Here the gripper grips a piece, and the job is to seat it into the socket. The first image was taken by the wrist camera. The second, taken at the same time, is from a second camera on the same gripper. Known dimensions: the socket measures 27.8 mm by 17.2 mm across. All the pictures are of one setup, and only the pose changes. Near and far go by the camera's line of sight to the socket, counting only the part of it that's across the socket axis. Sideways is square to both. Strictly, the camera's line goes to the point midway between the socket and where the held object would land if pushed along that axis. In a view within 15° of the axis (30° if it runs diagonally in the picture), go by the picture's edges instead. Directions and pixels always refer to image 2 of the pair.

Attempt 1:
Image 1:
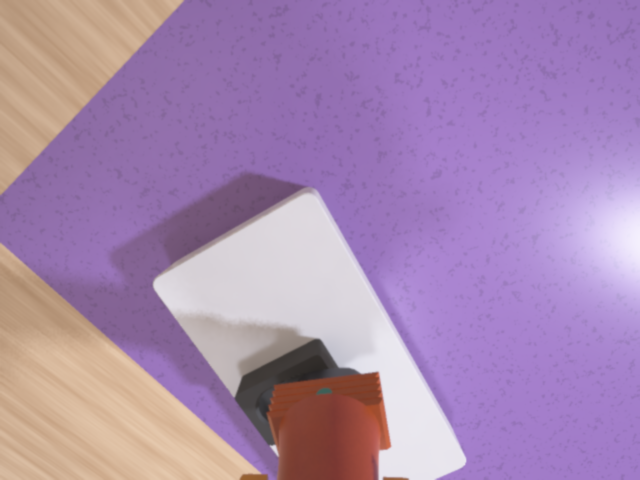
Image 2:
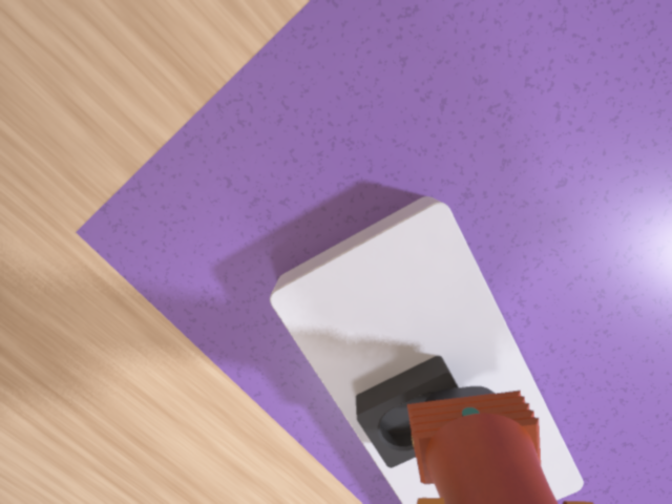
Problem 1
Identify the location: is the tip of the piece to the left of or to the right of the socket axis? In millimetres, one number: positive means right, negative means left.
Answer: +16
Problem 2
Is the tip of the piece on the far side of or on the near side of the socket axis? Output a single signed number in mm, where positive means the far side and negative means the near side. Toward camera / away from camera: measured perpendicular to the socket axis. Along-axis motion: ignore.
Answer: -2
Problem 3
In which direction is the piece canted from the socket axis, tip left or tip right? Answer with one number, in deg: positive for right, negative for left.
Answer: +2.9
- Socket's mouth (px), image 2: (417, 422)
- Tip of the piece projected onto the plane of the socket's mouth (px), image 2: (458, 403)

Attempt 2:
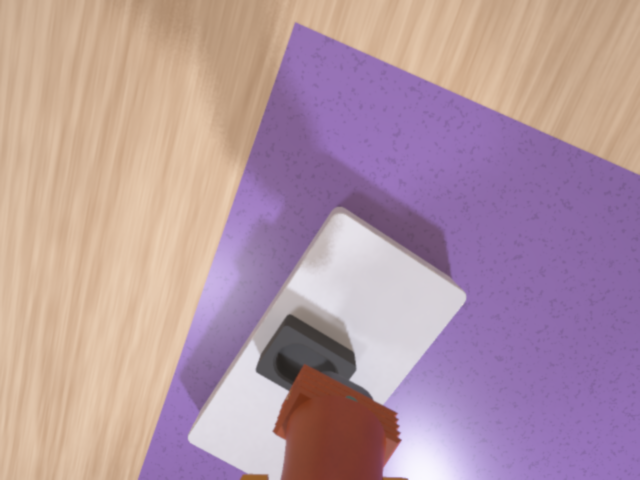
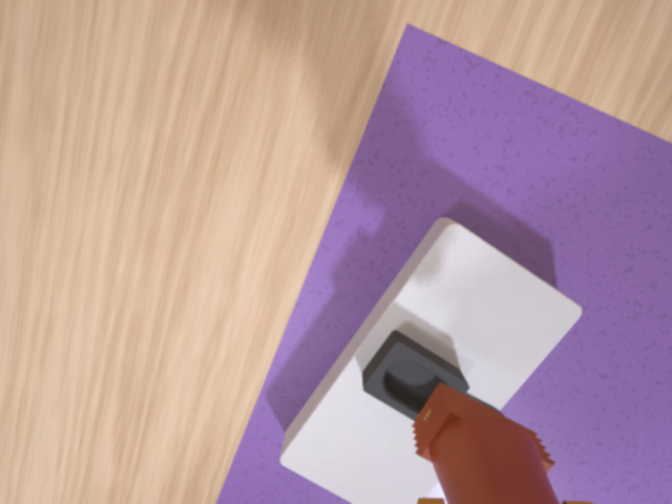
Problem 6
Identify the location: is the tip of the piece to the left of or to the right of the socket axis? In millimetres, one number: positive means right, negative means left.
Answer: +14
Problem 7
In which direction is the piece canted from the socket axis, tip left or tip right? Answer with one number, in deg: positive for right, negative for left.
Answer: +3.7
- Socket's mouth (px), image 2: (416, 387)
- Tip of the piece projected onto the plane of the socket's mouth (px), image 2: (451, 380)

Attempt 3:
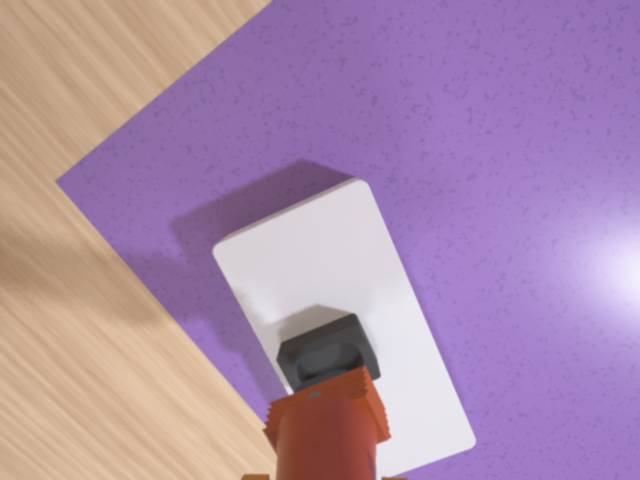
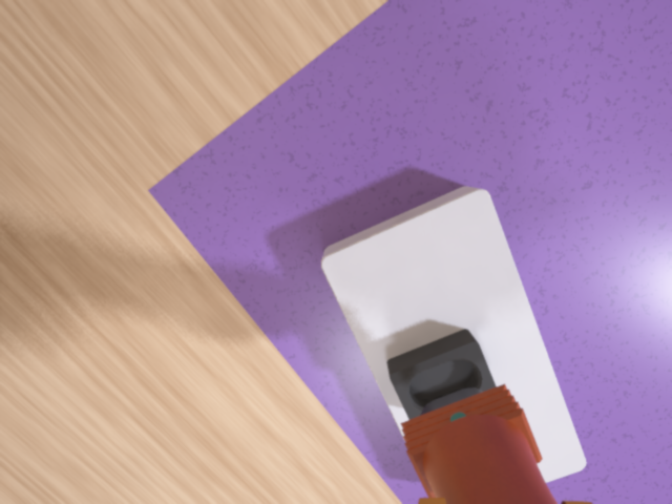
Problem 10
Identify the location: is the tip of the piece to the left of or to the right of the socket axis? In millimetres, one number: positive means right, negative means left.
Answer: 0
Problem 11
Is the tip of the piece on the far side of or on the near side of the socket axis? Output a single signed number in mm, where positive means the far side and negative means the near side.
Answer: 0
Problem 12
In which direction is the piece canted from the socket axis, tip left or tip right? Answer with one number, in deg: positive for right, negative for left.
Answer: 0.0
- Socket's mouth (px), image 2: (444, 385)
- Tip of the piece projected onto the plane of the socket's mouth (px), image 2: (443, 385)

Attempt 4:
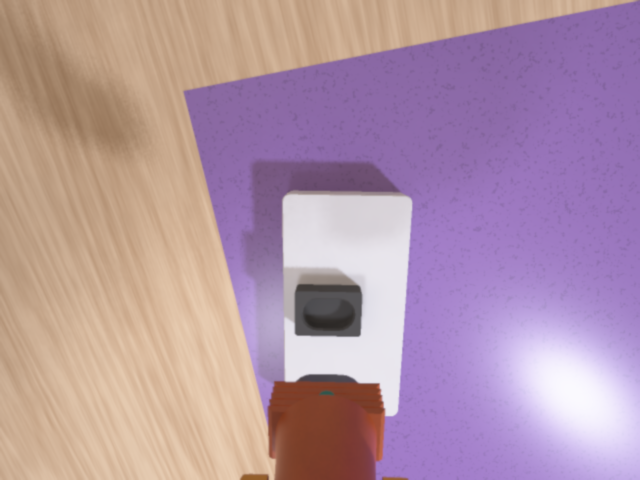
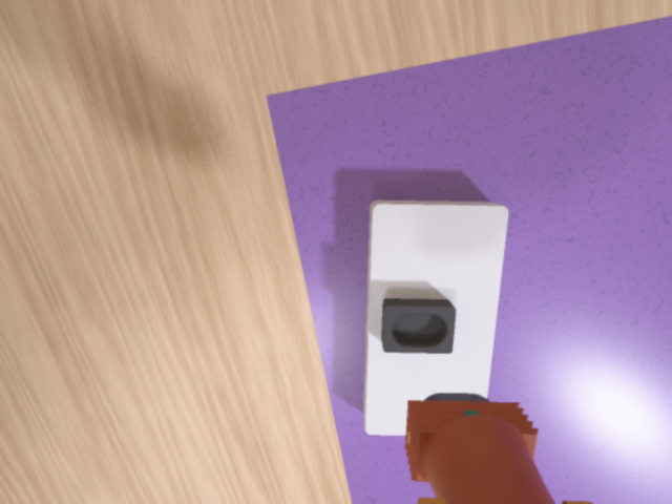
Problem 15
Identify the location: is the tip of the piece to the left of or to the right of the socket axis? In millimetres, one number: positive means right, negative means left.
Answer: 0
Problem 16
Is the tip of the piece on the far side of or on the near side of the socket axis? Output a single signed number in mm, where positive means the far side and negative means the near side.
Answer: 0
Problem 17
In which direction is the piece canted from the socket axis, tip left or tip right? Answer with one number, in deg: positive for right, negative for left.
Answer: 0.0
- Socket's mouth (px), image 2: (419, 330)
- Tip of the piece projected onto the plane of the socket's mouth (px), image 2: (419, 330)
